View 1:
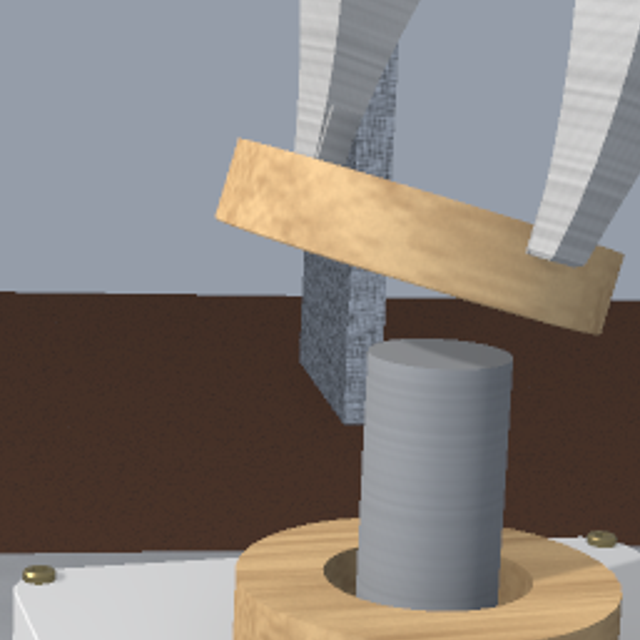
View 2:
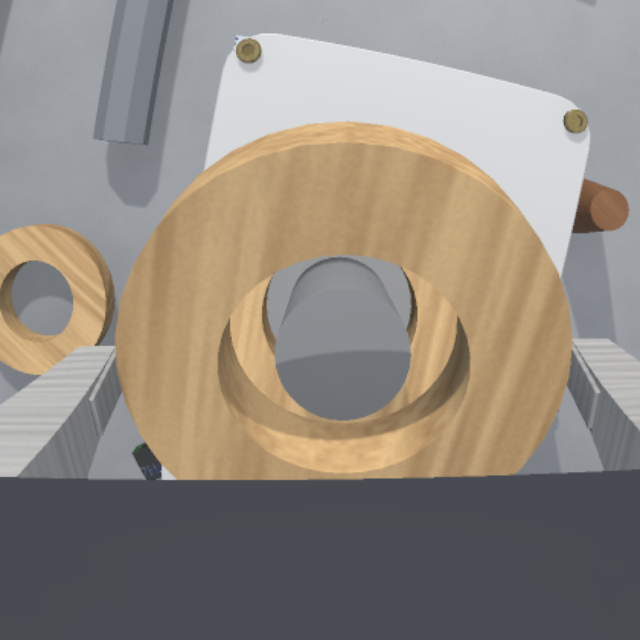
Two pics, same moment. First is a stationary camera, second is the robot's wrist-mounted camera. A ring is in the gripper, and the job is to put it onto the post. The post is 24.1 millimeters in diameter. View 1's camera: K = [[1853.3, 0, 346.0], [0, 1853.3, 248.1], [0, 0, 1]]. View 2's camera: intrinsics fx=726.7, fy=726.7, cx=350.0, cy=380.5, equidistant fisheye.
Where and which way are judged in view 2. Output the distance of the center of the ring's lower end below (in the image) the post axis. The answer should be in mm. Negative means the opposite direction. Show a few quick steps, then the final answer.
Leading end at x=343, y=329, post at x=343, y=355
Gap along the axis ≈ 13.5 mm
Pushed straight on, it lands at x=341, y=313
Its miss has a component of 42.2 px up in the image
Scale that way ≈ 5.59 px/mm
Offset = 42.2 / 5.59 = 7.5 mm
Final answer: -7.5

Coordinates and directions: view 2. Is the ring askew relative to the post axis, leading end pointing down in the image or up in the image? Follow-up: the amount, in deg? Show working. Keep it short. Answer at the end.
Leading end at x=343, y=329
10 mm back along its center line: x=343, y=361
If it were straight, that would be at x=344, y=343
The difference has a component of 18.6 px down in the image
At about 6.8 px/mm, that's 18.6 / 6.8 = 2.7 mm
Its tail end leans asin(2.7 / 10) = 16° that way, so its leading end points up in the image
Final answer: up, 16°

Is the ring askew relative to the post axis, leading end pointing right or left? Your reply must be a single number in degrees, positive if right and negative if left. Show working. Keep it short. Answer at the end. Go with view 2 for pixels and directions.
Leading end at x=343, y=329
10 mm back along its center line: x=343, y=361
If it were straight, that would be at x=344, y=343
The difference has a component of 0.9 px left
At about 7.0 px/mm, that's 0.9 / 7.0 = 0.1 mm
Its tail end leans asin(0.1 / 10) = 1° that way, so its leading end points right
Final answer: 1
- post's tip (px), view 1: x=440, y=353
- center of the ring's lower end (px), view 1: x=406, y=275
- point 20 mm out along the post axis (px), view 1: x=447, y=234
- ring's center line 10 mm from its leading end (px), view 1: x=424, y=216
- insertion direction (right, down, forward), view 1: [-0.05, 0.99, 0.15]
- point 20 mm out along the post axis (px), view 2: x=345, y=387
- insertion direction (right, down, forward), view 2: [-0.03, -0.27, 0.96]
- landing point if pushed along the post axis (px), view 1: x=402, y=356
